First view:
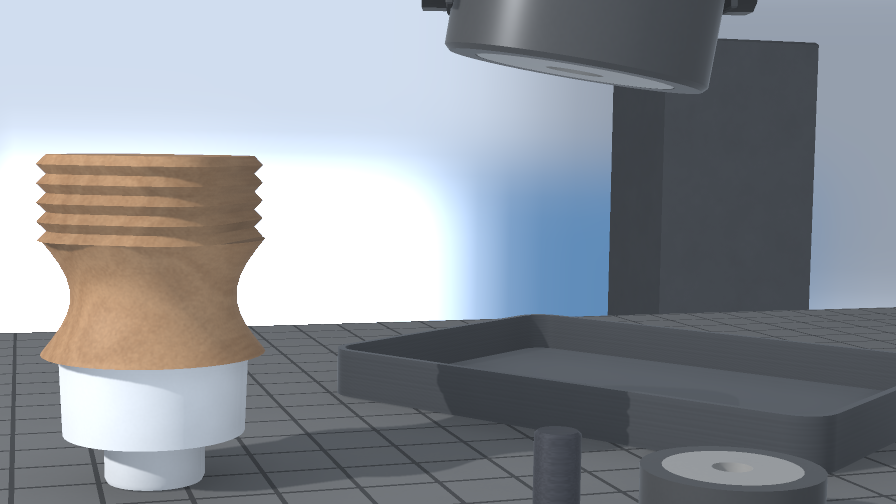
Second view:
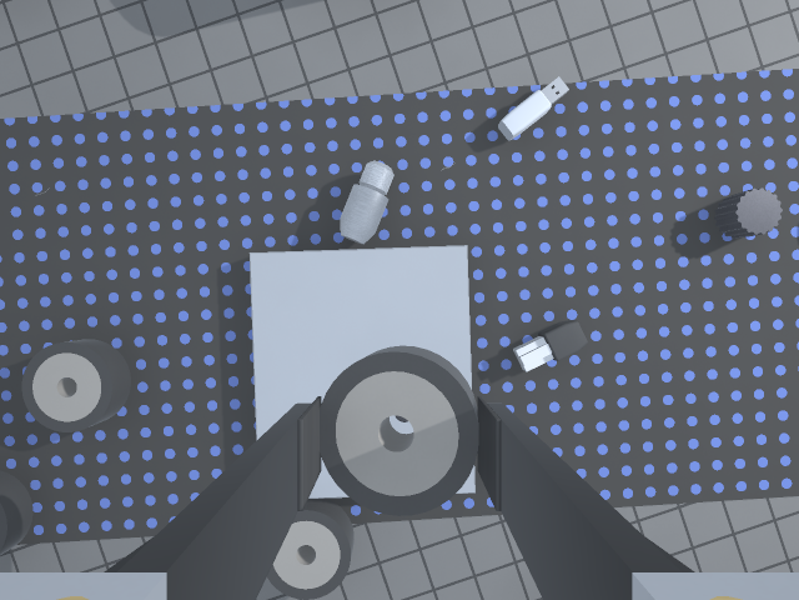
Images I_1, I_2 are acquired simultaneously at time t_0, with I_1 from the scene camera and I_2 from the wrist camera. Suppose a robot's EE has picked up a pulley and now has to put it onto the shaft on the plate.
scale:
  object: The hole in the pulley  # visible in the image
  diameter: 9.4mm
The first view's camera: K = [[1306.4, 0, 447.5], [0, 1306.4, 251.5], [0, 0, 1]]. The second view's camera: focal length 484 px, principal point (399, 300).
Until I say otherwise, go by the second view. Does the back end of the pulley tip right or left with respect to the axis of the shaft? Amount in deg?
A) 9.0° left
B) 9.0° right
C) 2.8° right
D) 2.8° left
A
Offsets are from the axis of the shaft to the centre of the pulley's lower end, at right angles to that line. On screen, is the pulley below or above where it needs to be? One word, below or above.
above
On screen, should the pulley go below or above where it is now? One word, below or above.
below
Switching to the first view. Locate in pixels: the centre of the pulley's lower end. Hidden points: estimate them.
(574, 71)
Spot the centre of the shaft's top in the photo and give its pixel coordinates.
(557, 430)
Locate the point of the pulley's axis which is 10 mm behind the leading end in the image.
(585, 9)
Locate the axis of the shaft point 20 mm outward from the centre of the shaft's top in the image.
(560, 316)
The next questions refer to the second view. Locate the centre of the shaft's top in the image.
(404, 412)
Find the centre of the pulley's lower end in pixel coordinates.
(405, 417)
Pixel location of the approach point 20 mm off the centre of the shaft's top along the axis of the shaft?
(404, 425)
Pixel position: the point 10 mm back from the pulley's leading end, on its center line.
(399, 426)
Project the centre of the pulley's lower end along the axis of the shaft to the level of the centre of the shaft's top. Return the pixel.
(403, 380)
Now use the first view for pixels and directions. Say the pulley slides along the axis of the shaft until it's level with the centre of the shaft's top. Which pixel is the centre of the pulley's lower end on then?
(565, 448)
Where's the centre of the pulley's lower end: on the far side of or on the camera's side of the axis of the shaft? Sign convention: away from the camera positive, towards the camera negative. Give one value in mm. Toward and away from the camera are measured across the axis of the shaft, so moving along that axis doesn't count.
-13.4
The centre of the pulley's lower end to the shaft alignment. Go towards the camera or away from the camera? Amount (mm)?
13.4 mm away
